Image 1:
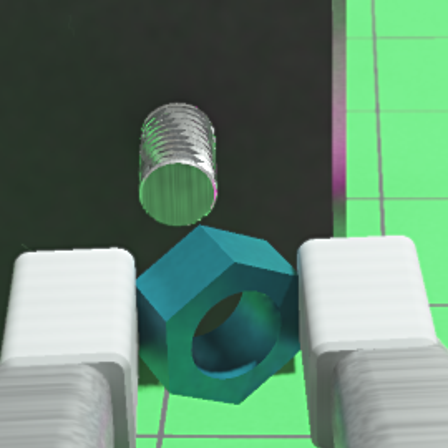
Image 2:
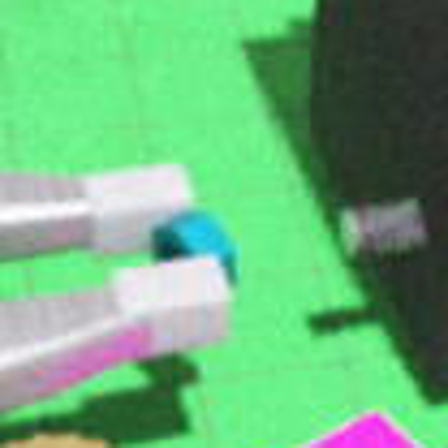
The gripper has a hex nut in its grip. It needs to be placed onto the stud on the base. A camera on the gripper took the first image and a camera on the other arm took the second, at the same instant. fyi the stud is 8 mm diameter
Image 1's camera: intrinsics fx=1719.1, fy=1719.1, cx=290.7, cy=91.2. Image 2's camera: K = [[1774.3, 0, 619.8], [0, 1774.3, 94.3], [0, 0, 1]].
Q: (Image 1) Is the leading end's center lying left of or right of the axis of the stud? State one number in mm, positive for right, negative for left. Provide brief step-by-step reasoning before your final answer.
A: Leading end at (200, 294), stud at (177, 194)
Gap along the axis ≈ 22.6 mm
Pushed straight on, it lands at (197, 166)
Its miss has a component of 20.1 px right
Scale that way ≈ 10.09 px/mm
Offset = 20.1 / 10.09 = 2.0 mm
So: 2.0
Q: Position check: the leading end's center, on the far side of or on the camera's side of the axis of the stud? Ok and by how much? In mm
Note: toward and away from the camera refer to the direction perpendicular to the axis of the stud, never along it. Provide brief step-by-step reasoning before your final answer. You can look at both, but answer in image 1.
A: Image 1: leading end at (200, 294), stud at (177, 194)
Image 2: leading end at (211, 248), stud at (346, 233)
Let g be the gap along the axis, d the offset away from image 1's camera, and s the offset to the right in image 1
s ≈ 2.0 mm
In image 1 it looks 8.8 mm out along the axis: 0.51 g + 0.86 d - 0.01 s = 8.8
In image 2 it looks 21.0 mm out along the axis: 0.97 g + 0.17 d - 0.19 s = 21.0
Solving: g = 22.6 mm, d = -3.1 mm
So: Camera's side, 3.1 mm
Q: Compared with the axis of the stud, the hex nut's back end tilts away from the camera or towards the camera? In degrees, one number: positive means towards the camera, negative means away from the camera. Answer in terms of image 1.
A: 0
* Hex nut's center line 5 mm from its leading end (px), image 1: (227, 324)
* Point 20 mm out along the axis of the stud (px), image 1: (178, 308)
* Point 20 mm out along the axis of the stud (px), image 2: (224, 252)
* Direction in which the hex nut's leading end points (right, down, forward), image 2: [0.64, -0.36, 0.68]
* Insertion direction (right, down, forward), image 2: [0.90, -0.12, 0.41]
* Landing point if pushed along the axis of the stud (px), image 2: (351, 225)
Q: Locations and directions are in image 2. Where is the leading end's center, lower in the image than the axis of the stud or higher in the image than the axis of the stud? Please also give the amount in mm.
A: Higher, 1.0 mm
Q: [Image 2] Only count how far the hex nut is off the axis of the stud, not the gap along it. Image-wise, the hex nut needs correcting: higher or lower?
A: Lower
